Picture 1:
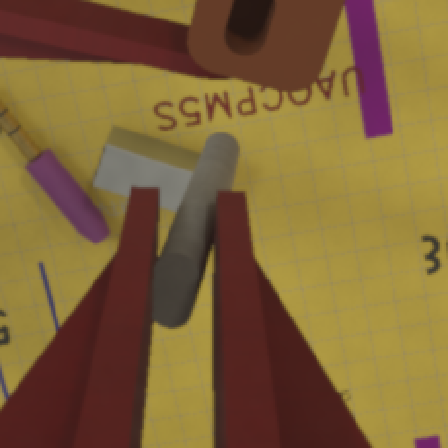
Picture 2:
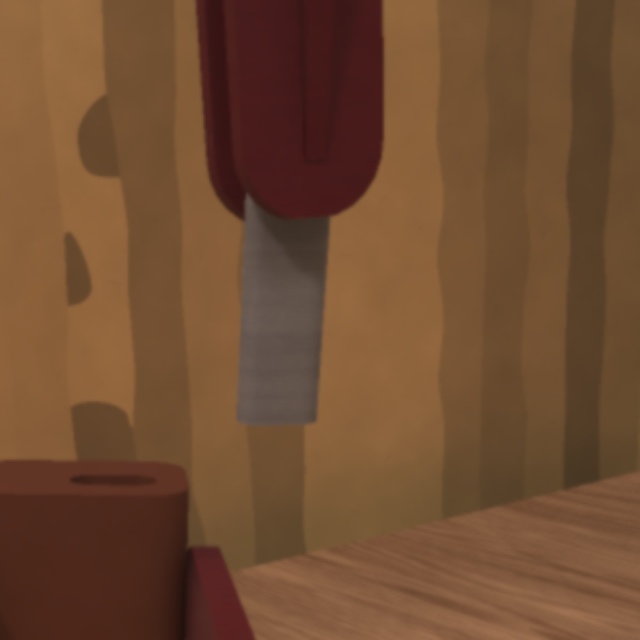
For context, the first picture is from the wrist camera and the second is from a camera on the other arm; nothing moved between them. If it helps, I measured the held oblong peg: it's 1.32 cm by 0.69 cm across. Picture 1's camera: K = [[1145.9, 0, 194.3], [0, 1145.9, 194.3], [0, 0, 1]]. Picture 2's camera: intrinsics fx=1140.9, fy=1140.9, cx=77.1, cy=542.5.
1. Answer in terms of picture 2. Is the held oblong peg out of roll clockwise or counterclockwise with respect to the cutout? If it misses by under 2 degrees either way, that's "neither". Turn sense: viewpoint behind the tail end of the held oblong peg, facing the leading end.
Counterclockwise

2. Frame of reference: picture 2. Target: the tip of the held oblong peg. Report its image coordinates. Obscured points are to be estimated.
(276, 419)

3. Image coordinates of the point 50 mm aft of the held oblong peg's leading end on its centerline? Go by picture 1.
(178, 276)

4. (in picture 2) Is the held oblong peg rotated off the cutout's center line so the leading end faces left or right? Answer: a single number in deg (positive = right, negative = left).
0.1

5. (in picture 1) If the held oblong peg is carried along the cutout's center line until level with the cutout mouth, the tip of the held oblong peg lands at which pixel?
(221, 144)

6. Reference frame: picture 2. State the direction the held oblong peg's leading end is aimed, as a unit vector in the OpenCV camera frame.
[0.01, 0.94, 0.35]

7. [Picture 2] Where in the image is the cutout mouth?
(113, 480)

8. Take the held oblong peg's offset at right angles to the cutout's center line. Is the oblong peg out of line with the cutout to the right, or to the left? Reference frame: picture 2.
right

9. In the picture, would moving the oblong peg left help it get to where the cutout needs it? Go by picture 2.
Yes

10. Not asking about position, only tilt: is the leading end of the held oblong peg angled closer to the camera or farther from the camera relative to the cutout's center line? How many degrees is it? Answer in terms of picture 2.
Farther, 5.4 degrees

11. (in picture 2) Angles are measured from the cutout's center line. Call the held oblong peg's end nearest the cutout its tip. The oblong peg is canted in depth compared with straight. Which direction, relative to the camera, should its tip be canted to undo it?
Toward the camera

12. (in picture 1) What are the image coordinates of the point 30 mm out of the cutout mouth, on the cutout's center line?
(246, 67)

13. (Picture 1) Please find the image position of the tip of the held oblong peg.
(219, 163)

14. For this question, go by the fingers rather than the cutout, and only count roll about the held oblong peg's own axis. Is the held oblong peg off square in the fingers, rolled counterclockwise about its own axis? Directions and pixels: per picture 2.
No

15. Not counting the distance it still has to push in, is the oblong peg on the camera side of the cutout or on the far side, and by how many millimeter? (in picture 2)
On the far side, 3 mm.

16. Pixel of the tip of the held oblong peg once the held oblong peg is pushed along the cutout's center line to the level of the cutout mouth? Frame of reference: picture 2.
(273, 480)

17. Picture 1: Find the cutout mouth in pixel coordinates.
(249, 20)

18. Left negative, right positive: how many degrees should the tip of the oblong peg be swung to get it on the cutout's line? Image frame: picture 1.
-5.2°

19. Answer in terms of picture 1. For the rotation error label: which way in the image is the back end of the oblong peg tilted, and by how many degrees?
Left, 5.2°

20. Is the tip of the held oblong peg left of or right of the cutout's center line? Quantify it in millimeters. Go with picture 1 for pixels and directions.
Left, 4 mm

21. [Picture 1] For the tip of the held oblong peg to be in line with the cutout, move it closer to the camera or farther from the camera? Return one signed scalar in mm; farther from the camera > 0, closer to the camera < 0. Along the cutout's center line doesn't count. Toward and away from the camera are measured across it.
-26

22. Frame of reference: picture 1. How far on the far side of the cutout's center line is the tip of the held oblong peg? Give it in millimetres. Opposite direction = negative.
26
